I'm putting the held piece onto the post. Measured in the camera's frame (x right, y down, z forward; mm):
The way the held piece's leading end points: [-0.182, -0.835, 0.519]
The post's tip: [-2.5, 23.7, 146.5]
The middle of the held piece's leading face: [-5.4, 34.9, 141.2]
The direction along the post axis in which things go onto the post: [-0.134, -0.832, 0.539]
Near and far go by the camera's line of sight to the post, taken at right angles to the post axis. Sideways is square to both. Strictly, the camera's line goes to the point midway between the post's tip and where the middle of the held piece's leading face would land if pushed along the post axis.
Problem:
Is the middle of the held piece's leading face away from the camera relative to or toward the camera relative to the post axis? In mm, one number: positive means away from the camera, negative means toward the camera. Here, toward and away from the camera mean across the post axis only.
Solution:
1.5
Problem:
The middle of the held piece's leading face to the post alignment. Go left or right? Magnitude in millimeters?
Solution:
Right, 4.5 mm
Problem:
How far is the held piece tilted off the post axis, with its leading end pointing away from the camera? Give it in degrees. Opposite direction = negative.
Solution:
-1
